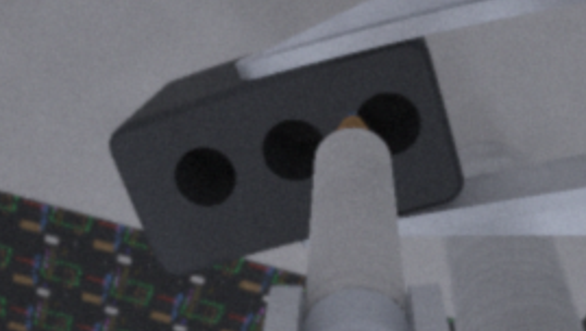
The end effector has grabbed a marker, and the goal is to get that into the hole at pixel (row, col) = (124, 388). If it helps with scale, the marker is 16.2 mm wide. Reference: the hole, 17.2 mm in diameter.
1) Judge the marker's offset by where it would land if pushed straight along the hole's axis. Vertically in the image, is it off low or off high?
High

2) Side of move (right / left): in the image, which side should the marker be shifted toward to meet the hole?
Right

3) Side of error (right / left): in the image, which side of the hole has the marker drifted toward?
Left

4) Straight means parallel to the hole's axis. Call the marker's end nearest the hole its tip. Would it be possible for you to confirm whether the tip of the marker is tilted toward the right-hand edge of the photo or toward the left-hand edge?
It is tilted toward the left-hand edge.

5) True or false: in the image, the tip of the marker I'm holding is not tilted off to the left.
False

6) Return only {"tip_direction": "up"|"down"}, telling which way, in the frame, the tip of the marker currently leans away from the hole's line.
{"tip_direction": "up"}

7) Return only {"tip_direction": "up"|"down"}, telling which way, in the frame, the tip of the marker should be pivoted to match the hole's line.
{"tip_direction": "down"}
